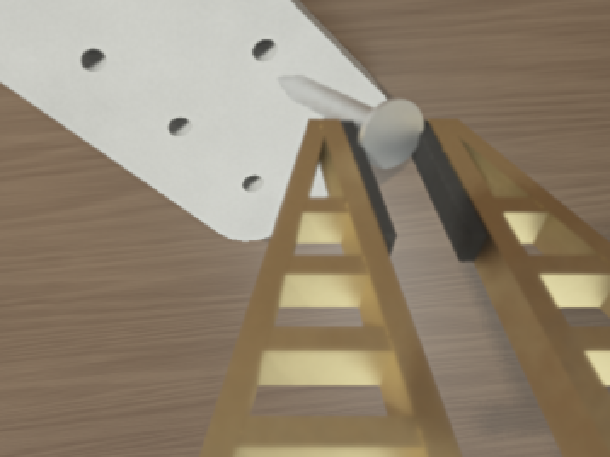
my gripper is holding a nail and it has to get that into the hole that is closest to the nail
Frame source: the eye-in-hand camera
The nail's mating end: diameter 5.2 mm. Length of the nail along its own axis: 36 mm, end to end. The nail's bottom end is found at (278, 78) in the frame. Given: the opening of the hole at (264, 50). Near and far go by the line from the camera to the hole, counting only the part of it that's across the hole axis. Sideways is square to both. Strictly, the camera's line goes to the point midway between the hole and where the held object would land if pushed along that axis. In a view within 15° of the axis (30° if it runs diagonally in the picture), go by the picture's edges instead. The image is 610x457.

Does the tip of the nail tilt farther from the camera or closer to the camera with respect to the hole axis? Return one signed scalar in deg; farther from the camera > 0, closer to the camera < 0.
6
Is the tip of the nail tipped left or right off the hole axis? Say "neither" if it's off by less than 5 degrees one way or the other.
Left
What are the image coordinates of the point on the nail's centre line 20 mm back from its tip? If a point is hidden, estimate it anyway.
(334, 105)
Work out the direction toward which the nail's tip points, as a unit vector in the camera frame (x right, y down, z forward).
[-0.35, -0.36, 0.87]
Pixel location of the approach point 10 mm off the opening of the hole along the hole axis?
(275, 73)
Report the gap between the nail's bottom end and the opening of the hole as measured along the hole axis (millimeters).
12.5
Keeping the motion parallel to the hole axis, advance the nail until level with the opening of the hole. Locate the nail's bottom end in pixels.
(265, 49)
